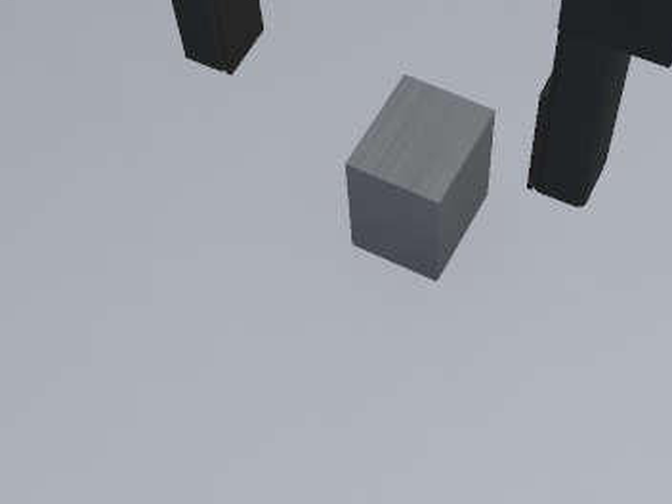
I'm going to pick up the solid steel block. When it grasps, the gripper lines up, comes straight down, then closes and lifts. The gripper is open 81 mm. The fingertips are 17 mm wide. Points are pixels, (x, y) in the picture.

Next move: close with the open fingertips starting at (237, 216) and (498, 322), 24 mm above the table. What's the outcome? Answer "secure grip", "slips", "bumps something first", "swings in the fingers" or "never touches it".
never touches it
